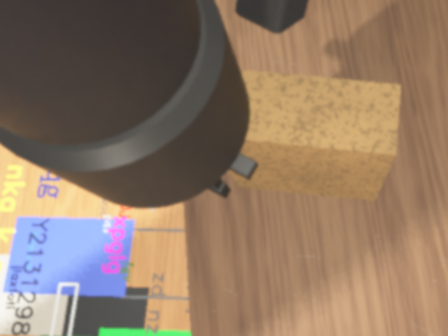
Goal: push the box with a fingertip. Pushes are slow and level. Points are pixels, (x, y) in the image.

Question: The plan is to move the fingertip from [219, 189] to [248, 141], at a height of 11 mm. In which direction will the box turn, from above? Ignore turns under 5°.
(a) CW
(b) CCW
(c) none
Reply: a
